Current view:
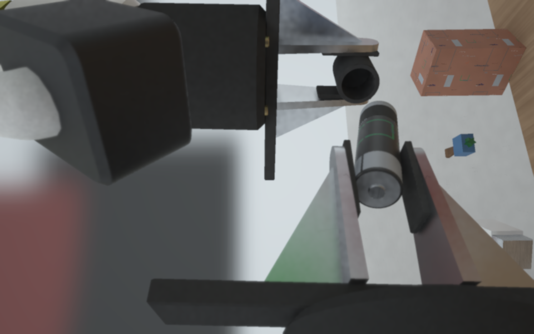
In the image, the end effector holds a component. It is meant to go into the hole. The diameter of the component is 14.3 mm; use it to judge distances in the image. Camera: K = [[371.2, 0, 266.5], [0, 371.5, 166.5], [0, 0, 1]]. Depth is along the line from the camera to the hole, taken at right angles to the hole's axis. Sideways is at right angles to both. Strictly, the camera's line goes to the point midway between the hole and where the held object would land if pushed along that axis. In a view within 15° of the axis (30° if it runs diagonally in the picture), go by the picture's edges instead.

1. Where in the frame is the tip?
(378, 117)
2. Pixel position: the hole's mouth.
(358, 84)
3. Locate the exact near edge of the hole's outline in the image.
(352, 70)
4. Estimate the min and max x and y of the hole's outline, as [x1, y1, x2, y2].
[341, 68, 375, 99]
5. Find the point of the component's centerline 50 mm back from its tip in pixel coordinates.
(376, 190)
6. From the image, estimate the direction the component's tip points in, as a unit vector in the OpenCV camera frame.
[0.25, -0.53, 0.81]
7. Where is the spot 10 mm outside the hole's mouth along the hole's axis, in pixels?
(361, 93)
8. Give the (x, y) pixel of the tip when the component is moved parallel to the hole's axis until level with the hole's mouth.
(366, 89)
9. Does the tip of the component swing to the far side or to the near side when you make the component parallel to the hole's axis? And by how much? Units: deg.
near side, 6°
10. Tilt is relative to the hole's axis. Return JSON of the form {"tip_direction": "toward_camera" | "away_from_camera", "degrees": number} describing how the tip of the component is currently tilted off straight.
{"tip_direction": "away_from_camera", "degrees": 6}
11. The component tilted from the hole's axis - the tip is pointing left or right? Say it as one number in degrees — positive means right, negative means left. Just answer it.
+10
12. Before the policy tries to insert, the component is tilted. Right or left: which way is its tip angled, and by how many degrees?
Right, 10 degrees
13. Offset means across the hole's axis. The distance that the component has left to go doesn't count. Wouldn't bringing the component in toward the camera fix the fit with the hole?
Yes
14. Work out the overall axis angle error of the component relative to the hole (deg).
11°
